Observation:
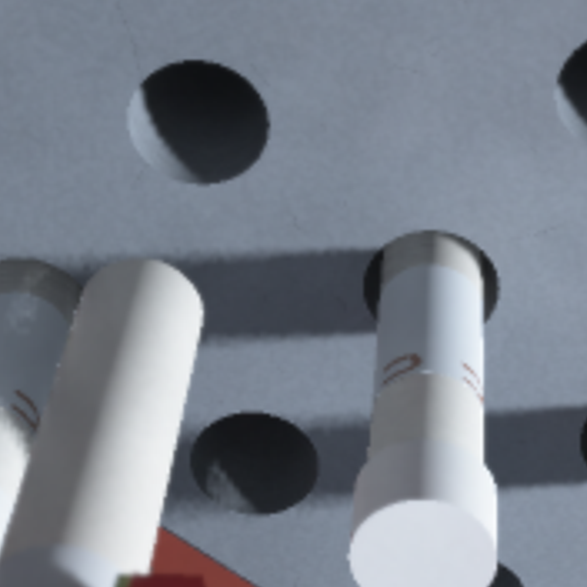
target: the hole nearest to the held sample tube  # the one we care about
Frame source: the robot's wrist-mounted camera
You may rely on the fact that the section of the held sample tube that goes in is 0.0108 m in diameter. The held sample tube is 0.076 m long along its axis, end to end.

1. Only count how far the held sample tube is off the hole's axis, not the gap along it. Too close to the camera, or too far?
Too far.
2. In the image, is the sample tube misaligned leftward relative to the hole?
Yes
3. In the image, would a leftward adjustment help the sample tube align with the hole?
No
